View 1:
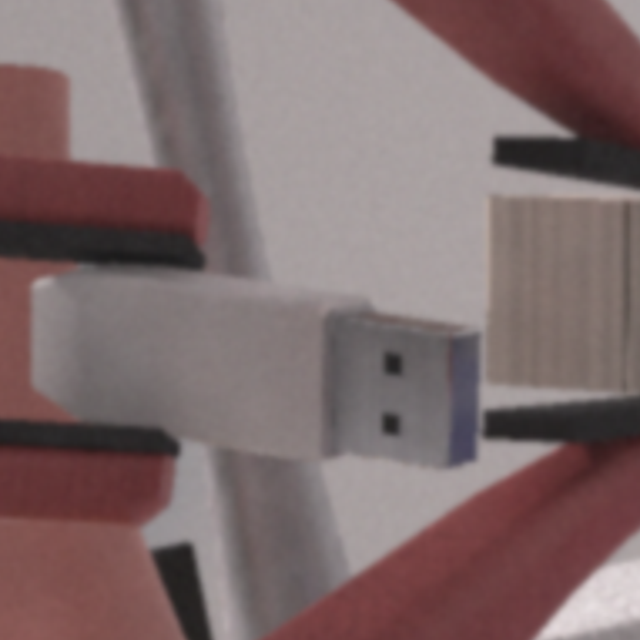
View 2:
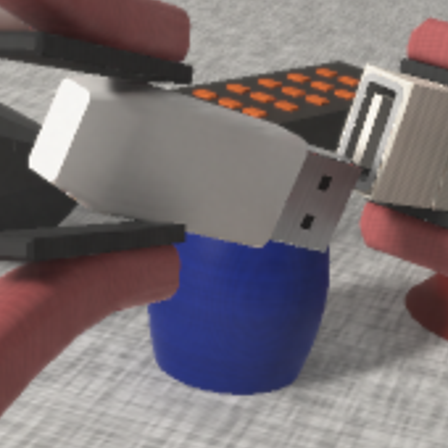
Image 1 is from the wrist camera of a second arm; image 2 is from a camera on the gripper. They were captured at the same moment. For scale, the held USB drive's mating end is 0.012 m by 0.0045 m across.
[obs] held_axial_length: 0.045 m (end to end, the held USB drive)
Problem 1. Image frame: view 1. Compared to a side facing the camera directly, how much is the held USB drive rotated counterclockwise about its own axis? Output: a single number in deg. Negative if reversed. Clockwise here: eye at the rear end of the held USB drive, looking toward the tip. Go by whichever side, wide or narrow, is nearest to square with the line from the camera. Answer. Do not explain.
-15

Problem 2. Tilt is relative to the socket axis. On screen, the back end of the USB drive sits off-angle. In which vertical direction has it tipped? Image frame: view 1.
Up

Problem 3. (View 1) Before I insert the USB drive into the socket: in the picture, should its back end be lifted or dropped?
Dropped

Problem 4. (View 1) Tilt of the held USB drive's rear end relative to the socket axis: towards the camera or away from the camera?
away

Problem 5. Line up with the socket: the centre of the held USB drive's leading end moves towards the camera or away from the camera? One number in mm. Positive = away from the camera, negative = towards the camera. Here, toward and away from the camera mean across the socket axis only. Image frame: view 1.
+0.2

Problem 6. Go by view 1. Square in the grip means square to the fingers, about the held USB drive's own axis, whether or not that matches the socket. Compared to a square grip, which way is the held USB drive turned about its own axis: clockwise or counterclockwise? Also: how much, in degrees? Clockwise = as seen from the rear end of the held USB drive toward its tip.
clockwise, 20°

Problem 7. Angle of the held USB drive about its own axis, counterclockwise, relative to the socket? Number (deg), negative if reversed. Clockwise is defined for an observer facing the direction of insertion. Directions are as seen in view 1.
-3
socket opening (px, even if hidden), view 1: [511, 287]
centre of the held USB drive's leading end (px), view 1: [465, 399]
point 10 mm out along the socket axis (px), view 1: [409, 282]
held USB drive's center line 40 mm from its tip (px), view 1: [94, 339]
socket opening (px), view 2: [367, 131]
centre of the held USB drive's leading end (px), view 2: [333, 203]
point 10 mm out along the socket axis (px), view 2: [318, 121]
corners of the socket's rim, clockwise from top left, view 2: [369, 80], [397, 91], [366, 183], [338, 170]
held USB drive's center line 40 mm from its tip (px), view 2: [92, 138]
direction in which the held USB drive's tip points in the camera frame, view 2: [0.58, 0.18, 0.79]
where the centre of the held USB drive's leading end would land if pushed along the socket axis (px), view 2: [351, 205]
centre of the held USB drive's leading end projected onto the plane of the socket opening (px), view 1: [502, 401]
